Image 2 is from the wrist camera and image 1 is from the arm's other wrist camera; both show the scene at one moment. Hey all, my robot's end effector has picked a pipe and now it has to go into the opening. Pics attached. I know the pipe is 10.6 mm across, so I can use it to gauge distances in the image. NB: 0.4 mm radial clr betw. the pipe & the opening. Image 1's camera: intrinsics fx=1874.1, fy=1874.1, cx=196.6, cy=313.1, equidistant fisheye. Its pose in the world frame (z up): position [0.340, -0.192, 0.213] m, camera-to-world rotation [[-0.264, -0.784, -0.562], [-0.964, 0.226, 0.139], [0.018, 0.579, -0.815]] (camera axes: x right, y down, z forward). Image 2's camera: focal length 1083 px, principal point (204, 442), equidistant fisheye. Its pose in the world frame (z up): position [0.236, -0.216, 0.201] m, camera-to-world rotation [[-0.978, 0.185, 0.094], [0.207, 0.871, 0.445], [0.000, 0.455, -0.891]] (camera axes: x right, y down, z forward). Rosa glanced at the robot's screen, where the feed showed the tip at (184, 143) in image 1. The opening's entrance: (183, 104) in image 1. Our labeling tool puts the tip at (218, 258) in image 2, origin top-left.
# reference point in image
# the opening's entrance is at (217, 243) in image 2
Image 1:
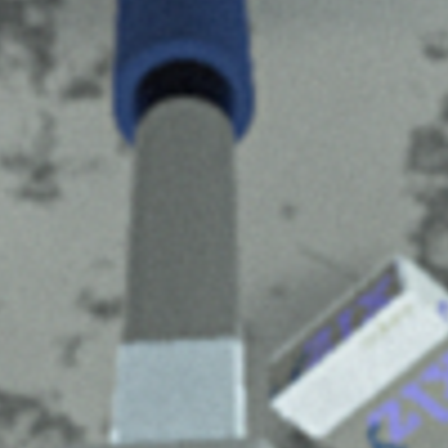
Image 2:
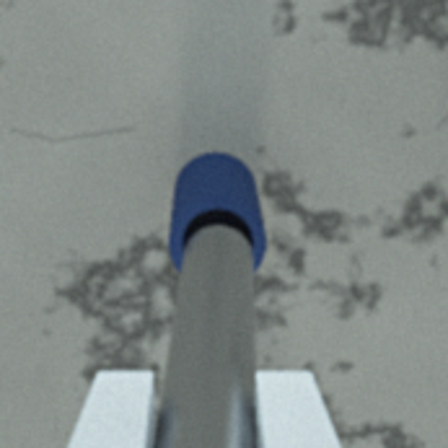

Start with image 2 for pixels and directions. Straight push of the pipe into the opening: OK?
Yes. It's lined up and straight, so guide it straight in.
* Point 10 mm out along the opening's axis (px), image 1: (184, 151)
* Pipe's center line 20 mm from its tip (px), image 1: (183, 243)
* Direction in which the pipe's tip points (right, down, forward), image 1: [0.00, -0.55, 0.83]
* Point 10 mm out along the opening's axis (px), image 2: (218, 262)
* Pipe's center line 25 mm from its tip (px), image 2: (214, 319)
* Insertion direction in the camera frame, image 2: [0.00, -0.45, 0.89]
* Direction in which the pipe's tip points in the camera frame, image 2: [0.03, -0.47, 0.88]
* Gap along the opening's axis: 8.5 mm
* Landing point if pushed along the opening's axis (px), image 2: (217, 243)
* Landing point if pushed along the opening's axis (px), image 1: (183, 104)

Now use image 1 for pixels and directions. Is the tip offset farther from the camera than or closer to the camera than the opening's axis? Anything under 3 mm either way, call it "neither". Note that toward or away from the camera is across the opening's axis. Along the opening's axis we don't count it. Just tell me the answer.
neither

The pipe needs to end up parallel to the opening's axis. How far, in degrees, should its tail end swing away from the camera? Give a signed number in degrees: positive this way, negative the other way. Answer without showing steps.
+2

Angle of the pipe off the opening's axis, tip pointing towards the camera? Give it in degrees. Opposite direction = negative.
-2
